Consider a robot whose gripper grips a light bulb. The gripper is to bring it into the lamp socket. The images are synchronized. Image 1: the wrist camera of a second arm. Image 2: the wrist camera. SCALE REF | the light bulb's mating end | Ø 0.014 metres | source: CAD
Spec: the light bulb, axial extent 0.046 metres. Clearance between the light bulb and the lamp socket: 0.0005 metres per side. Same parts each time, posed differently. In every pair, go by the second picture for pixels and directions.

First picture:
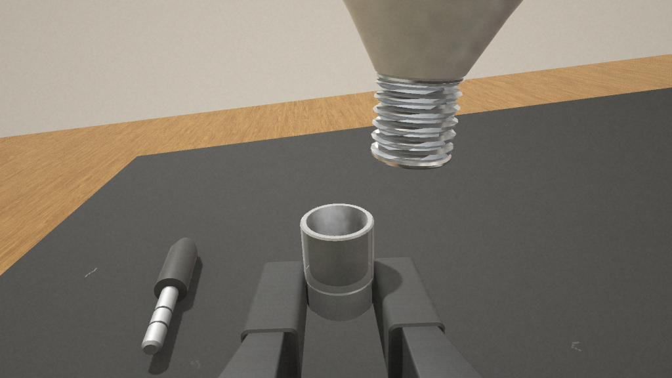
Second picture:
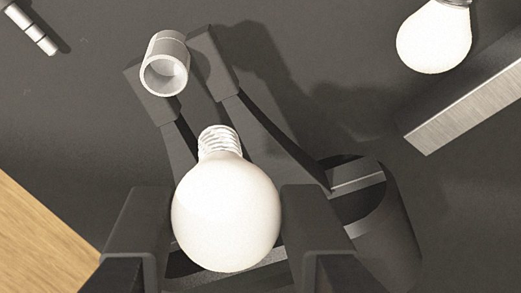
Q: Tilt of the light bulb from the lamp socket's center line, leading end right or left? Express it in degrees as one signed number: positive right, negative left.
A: -3

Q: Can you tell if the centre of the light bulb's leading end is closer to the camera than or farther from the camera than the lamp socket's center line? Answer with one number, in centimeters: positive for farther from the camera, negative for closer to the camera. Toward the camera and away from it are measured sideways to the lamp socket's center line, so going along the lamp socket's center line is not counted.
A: 0.9
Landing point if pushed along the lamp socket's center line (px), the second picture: [218, 103]

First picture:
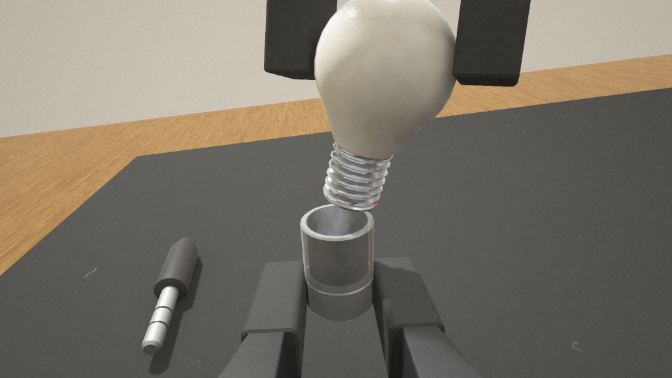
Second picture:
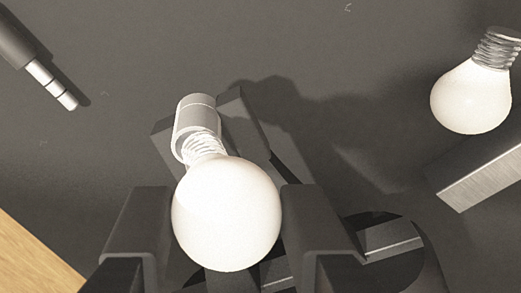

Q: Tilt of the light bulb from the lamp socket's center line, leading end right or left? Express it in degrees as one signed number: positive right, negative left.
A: -14

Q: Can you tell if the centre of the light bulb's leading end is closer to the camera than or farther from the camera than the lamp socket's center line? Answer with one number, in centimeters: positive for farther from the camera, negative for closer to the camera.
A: -0.4
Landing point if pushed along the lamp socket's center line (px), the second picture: [201, 139]

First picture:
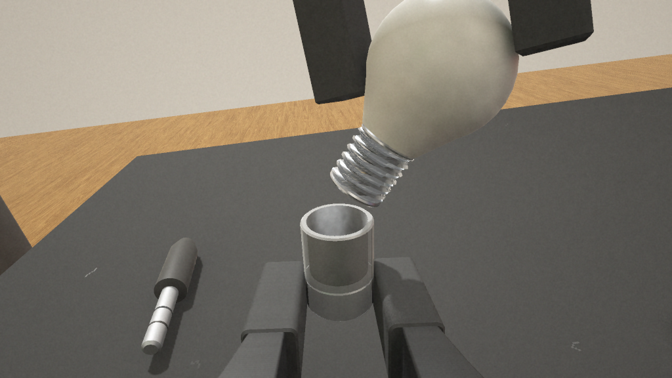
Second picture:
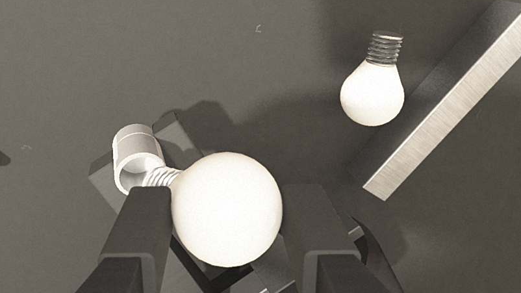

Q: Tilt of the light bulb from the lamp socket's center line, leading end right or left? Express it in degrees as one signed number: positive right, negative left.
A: -31

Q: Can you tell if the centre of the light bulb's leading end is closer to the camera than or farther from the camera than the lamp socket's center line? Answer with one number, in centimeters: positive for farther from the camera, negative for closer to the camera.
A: 0.0
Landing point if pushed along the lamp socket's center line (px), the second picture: [154, 172]

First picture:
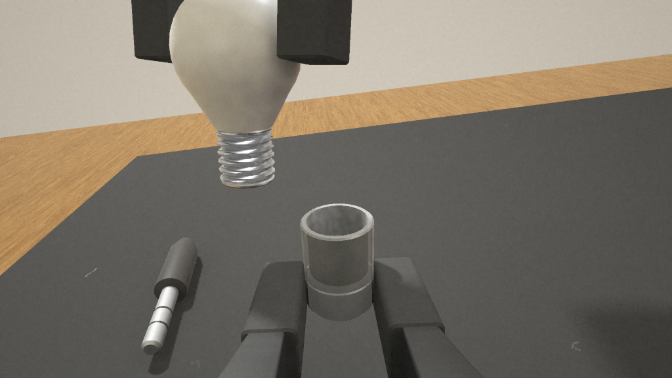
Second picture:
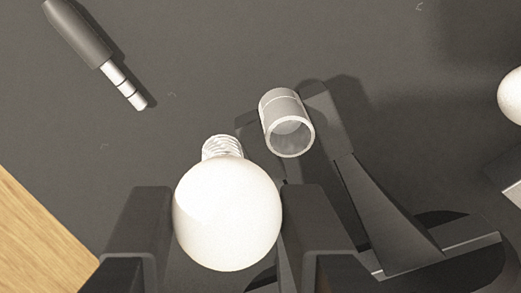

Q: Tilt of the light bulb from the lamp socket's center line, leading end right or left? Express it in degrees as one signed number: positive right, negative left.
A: -2
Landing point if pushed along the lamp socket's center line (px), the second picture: [221, 139]

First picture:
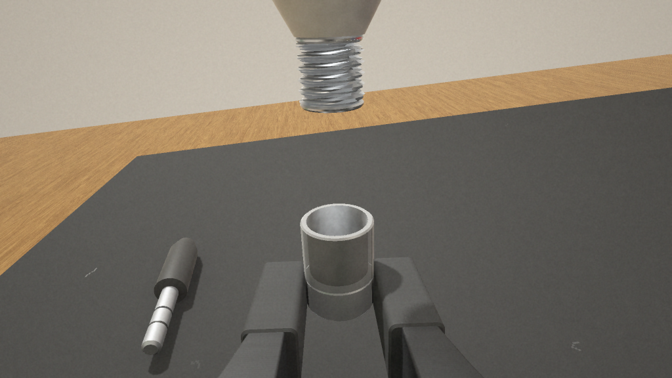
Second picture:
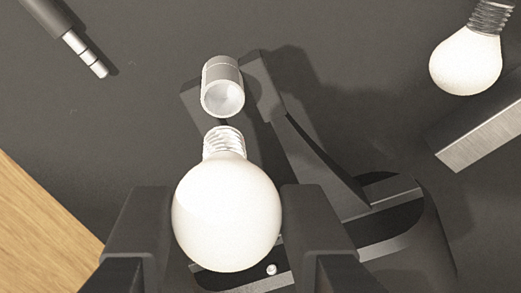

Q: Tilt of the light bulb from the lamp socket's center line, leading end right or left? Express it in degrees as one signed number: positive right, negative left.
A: 0

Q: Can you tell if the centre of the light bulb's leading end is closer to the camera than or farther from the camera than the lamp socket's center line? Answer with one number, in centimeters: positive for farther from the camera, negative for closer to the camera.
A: 0.0
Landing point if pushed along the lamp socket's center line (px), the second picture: [222, 99]
